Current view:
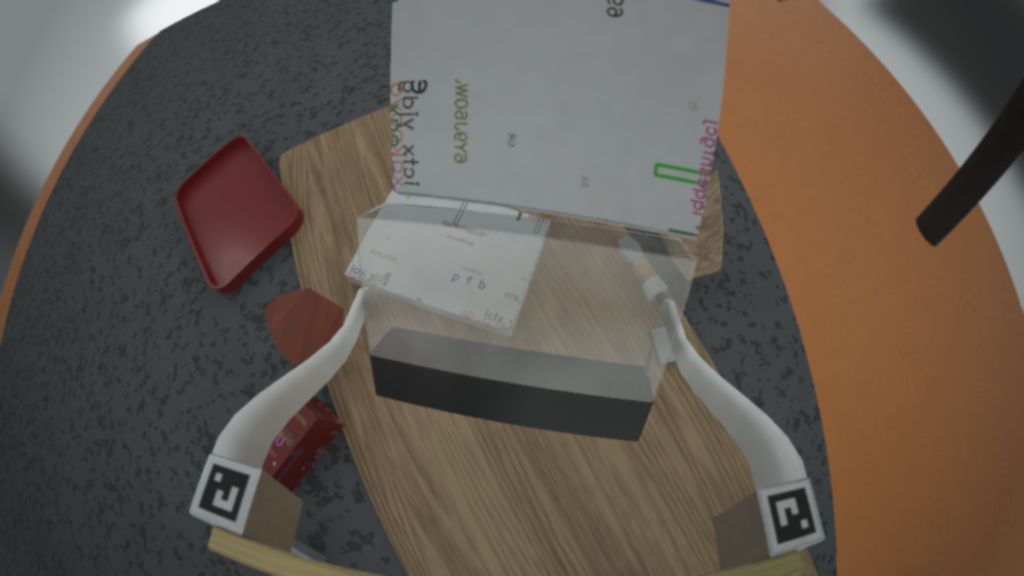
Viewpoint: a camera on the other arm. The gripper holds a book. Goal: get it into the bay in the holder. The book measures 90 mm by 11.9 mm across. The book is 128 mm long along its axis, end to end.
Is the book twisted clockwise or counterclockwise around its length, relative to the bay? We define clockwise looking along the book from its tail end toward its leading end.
clockwise

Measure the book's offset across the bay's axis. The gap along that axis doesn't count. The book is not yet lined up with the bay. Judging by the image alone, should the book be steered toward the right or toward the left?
Toward the left

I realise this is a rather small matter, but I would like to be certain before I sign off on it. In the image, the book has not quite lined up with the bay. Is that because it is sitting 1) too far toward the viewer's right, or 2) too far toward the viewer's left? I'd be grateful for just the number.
1

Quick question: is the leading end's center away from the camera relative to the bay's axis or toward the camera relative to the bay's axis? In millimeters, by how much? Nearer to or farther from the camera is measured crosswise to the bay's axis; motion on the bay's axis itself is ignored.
away, 0.8 mm

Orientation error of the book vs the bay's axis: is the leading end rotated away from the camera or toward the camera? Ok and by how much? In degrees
away, 3°

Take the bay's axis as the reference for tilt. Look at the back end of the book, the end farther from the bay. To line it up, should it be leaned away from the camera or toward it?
Away

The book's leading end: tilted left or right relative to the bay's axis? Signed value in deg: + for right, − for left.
1

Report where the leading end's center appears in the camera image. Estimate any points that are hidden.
(536, 206)

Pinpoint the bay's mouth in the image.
(523, 225)

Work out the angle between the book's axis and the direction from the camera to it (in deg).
74°

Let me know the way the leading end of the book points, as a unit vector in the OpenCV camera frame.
[-0.05, 0.88, 0.47]

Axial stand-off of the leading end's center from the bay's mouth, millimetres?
5.6 mm

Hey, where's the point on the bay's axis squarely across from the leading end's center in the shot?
(525, 206)

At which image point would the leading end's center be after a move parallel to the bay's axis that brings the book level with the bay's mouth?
(535, 225)
